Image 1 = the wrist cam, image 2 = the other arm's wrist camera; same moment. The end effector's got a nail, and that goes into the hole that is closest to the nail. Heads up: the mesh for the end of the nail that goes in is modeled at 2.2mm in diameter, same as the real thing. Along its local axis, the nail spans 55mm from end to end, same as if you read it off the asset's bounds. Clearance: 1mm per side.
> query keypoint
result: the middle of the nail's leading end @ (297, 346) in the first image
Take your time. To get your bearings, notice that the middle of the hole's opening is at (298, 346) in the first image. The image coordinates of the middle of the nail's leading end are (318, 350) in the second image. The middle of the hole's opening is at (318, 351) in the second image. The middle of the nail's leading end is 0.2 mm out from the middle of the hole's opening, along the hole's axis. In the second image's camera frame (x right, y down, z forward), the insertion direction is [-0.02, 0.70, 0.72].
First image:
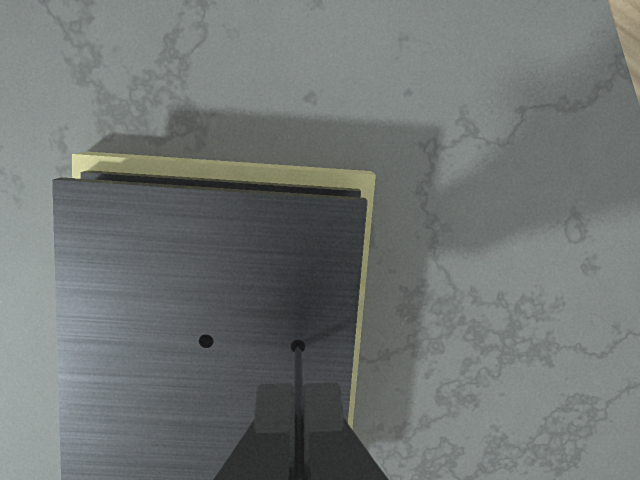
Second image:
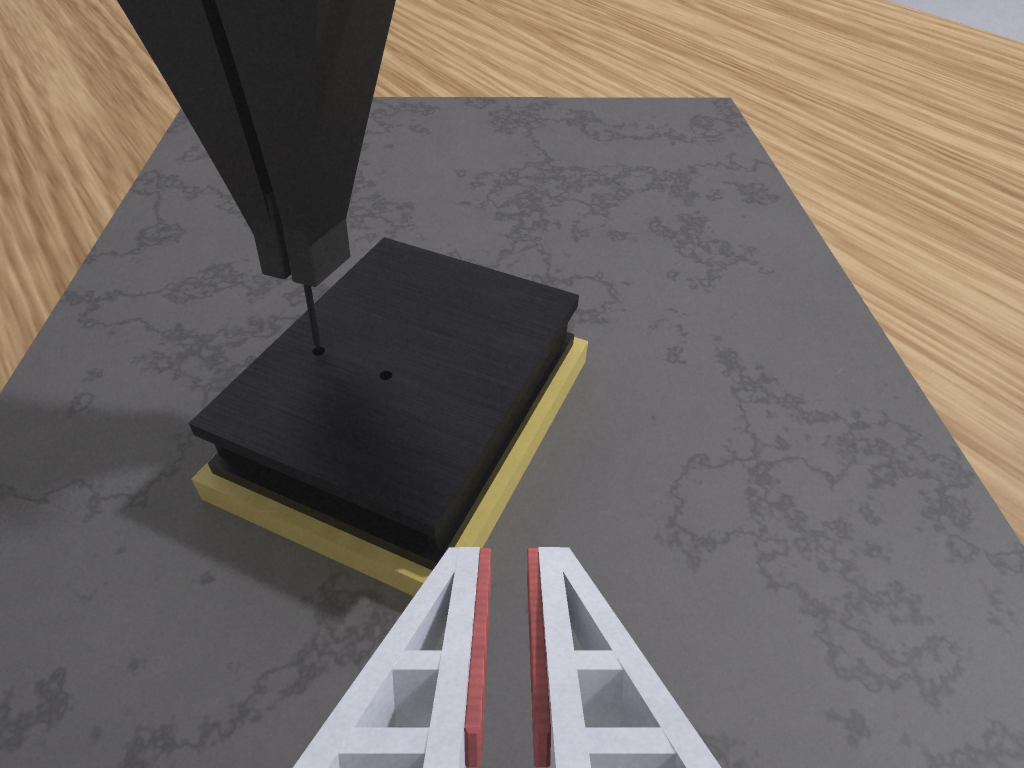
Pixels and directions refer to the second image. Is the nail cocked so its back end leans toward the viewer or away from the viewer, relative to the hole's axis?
Away
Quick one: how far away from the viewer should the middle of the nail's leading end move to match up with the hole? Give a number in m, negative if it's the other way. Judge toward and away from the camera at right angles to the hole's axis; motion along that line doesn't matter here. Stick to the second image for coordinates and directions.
0.0000
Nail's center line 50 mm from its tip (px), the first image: (299, 472)
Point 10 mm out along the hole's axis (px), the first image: (297, 361)
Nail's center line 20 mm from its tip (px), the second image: (309, 299)
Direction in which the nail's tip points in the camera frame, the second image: [-0.04, 0.77, 0.64]
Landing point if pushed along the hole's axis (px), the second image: (318, 351)
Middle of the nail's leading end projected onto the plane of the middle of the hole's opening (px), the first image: (298, 346)
